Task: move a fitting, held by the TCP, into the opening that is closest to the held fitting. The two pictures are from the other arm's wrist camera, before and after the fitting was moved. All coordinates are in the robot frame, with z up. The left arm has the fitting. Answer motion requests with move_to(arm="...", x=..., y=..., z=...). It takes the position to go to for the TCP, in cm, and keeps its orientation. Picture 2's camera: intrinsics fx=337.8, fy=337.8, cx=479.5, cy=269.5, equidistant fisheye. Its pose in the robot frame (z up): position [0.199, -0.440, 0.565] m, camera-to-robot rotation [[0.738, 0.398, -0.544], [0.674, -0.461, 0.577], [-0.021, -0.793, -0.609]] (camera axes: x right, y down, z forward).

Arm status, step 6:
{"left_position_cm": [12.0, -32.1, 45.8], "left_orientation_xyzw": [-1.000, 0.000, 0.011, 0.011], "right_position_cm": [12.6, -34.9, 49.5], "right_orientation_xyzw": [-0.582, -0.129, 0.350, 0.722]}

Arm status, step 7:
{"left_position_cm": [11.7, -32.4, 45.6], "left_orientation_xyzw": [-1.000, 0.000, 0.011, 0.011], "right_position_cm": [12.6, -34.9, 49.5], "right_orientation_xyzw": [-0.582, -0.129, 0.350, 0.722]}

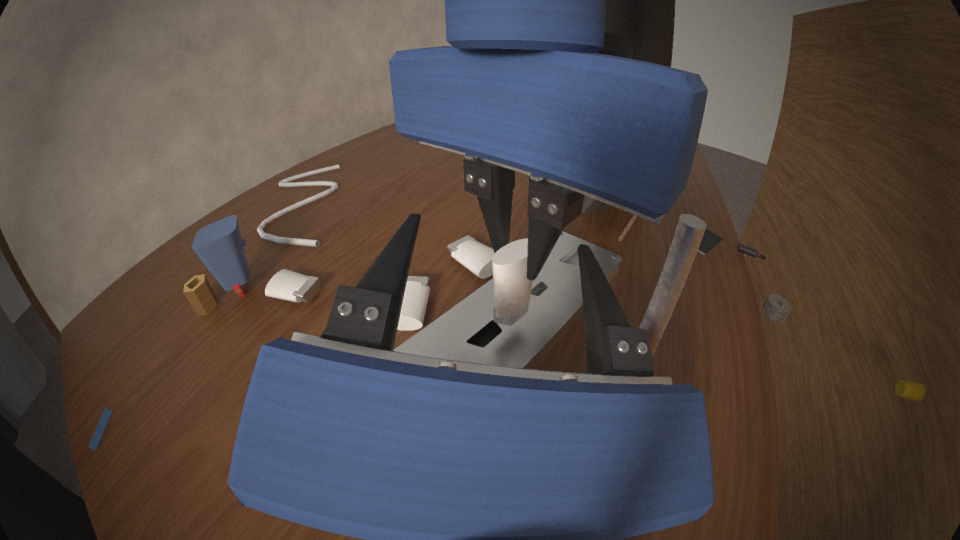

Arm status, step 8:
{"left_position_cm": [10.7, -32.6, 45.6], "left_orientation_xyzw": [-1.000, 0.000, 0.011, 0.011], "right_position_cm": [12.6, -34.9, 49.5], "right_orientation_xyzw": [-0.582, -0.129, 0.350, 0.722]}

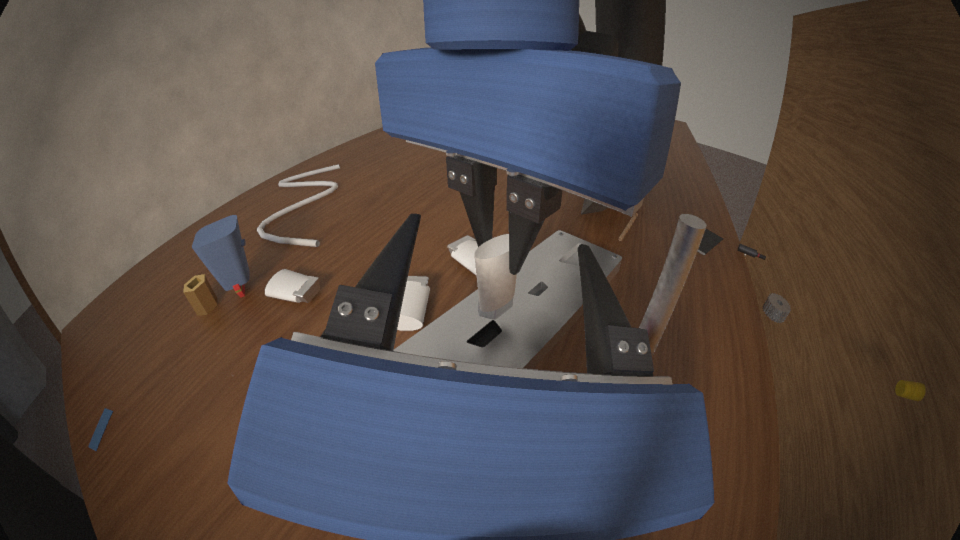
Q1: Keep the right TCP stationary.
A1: move_to(arm="right", x=12.6, y=-34.9, z=49.5)

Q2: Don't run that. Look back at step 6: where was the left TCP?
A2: [12.0, -32.1, 45.8]

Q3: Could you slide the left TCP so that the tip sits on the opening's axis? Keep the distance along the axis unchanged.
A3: move_to(arm="left", x=10.8, y=-33.7, z=45.6)
